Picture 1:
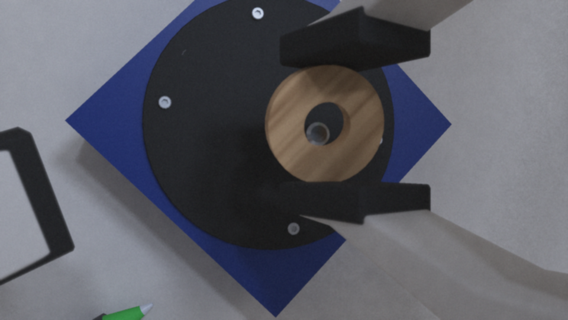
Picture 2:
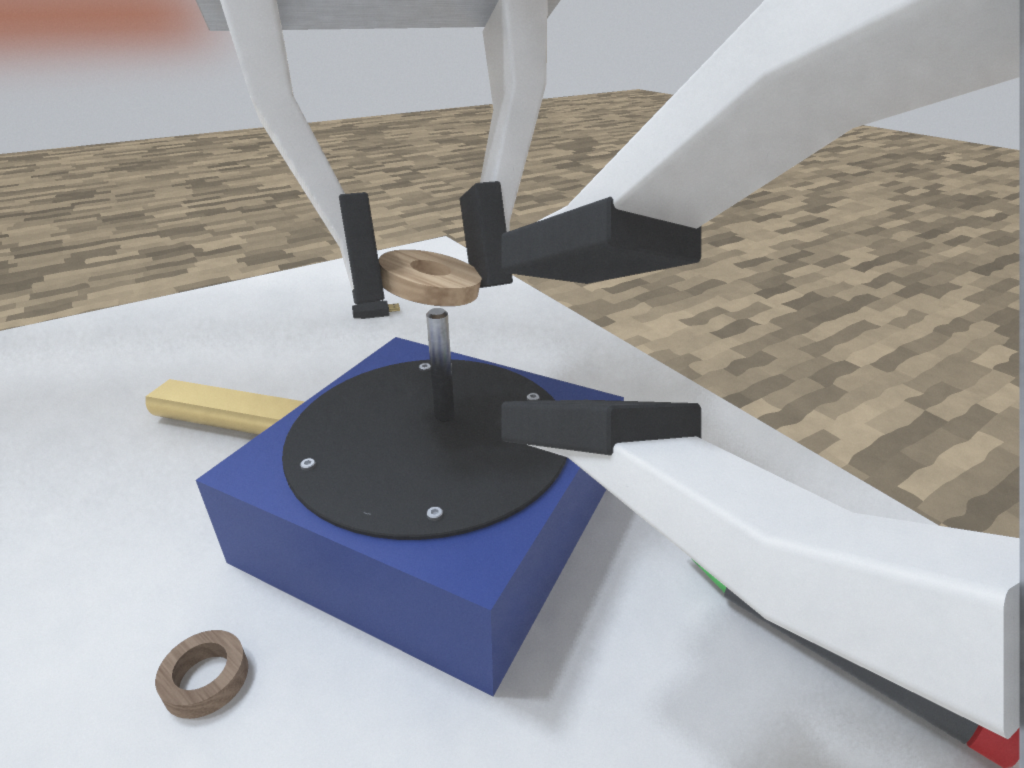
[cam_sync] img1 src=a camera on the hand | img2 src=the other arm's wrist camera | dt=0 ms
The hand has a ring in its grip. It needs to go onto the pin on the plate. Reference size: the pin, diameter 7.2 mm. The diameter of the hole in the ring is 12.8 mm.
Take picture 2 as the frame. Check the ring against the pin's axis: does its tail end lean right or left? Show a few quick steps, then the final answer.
Leading end at [428, 285]
10 mm back along its center line: [433, 255]
If it were straight, that would be at [425, 255]
The difference has a component of 7.4 px right
At about 3.31 px/mm, that's 7.4 / 3.31 = 2.2 mm
Its tail end leans asin(2.2 / 10) = 13° that way, so its leading end points left
Final answer: Right

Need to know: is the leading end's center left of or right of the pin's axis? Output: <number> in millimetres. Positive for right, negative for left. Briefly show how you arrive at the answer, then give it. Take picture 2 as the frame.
Leading end at [428, 285], pin at [436, 311]
Gap along the axis ≈ 10.1 mm
Pushed straight on, it lands at [430, 314]
Its miss has a component of 6.6 px left
Scale that way ≈ 3.12 px/mm
Offset = 6.6 / 3.12 = 2.1 mm
Final answer: -2.1

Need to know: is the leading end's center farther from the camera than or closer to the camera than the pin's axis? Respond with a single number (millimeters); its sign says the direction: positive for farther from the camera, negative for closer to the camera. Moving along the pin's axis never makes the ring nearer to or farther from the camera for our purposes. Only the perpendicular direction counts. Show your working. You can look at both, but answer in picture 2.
Picture 2: leading end at [428, 285], pin at [436, 311]
Picture 1: leading end at [321, 122], pin at [318, 134]
Let g be the gap along the axis, d the offset away from picture 2's camera, and s the offset to the right in picture 2
s ≈ -2.1 mm
In picture 2 it looks 8.1 mm out along the axis: 0.9 g + 0.44 d = 8.1
In picture 1 it looks 1.3 mm out along the axis: 0.27 g + 0.9 d - 0.35 s = 1.3
Solving: g = 10.2 mm, d = -2.4 mm
Final answer: -2.4

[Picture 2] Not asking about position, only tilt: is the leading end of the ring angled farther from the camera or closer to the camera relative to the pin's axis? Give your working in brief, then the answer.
Leading end at [428, 285]
10 mm back along its center line: [433, 255]
If it were straight, that would be at [425, 255]
The difference has a component of 0.5 px farther from the camera
At about 1.19 px/mm, that's 0.5 / 1.19 = 0.4 mm
Its tail end leans asin(0.4 / 10) = 2° that way, so its leading end points closer to the camera
Final answer: Closer
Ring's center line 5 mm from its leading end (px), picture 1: [326, 125]
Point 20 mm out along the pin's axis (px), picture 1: [339, 129]
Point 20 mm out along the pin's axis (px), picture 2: [432, 252]
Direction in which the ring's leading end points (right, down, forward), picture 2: [-0.22, 0.86, 0.47]
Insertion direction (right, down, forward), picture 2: [0.00, 0.84, 0.54]
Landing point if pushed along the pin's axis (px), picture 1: [312, 125]

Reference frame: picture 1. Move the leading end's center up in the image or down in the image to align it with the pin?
Down

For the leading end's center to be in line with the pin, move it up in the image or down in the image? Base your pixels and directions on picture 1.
Down

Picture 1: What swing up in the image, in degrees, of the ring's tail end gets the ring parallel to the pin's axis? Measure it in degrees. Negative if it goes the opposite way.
13
